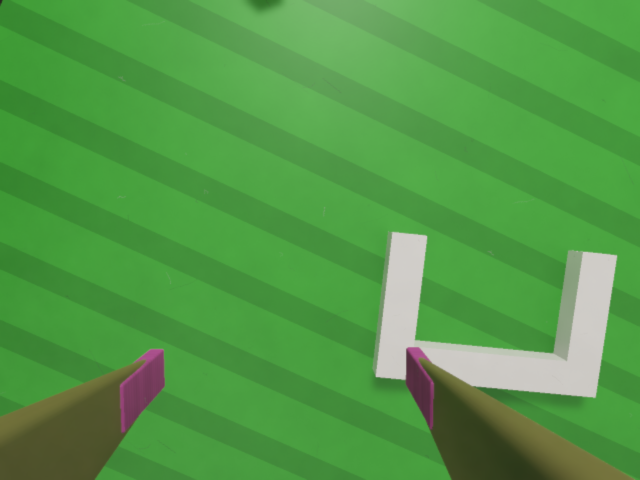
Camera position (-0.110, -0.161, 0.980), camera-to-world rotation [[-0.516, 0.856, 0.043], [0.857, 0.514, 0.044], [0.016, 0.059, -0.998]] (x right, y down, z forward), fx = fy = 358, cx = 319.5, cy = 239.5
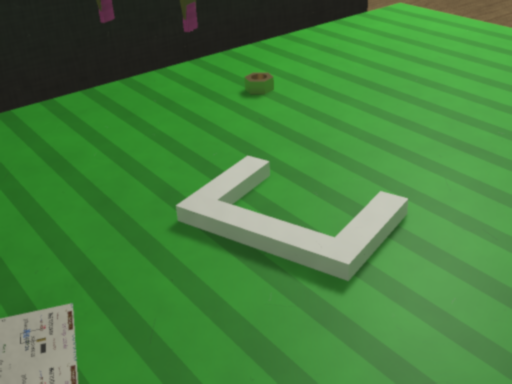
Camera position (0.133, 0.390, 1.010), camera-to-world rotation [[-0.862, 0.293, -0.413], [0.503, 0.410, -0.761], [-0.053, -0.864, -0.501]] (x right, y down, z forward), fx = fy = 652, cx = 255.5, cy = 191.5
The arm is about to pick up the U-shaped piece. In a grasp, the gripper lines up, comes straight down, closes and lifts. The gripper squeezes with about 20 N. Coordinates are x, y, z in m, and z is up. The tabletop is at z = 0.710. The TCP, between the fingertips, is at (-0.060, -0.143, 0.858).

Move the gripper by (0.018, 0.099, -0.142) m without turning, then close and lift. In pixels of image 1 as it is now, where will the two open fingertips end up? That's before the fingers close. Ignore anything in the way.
(346, 375) and (456, 374)

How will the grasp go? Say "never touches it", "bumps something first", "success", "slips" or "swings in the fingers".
bumps something first

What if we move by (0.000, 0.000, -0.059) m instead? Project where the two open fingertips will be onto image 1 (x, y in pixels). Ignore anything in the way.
(213, 319) and (376, 319)

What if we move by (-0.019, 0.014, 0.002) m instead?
(226, 343) and (471, 342)

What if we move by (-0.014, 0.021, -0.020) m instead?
(248, 344) and (454, 342)

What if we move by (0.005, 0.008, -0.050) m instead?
(215, 343) and (387, 341)
